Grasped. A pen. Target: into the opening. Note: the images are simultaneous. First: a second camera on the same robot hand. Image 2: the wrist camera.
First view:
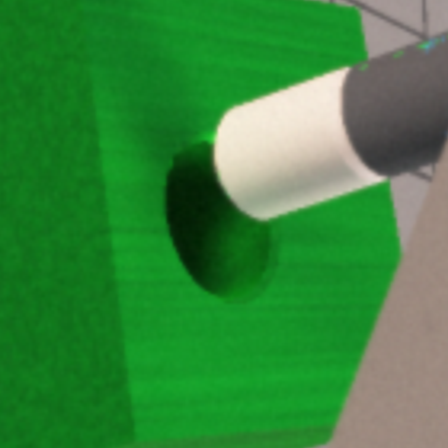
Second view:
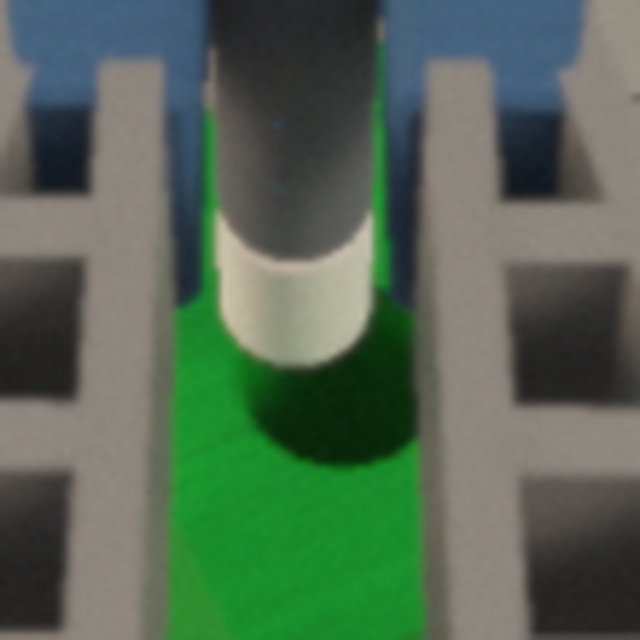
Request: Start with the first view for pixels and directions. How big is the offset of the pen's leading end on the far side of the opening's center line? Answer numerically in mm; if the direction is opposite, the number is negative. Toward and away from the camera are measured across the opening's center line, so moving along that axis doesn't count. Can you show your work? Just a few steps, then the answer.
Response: The first view: leading end at (242, 166), opening at (224, 217)
The second view: leading end at (295, 305), opening at (341, 366)
Let g be the gap along the axis, d the offset away from the first view's camera, and s the offset downward in the first view
s ≈ -2.8 mm
In the first view it looks 2.1 mm out along the axis: 0.79 g + 0.62 d + 0.01 s = 2.1
In the second view it looks -2.4 mm across the axis (right is positive): 0.74 d + 0.67 s = -2.4
Solving: g = 3.2 mm, d = -0.7 mm
=> -0.7
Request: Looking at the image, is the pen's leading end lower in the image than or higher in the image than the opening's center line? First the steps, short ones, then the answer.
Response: Leading end at (242, 166), opening at (224, 217)
Gap along the axis ≈ 3.3 mm
Pushed straight in, it lands at (205, 179)
Its miss has a component of 41.9 px toward the top of the picture
Scale that way ≈ 15.09 px/mm
Offset = 41.9 / 15.09 = 2.8 mm
=> higher
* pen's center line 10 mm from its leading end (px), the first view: (362, 124)
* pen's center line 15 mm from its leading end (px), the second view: (294, 151)
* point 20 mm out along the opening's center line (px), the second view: (345, 160)
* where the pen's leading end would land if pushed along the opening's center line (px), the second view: (295, 336)
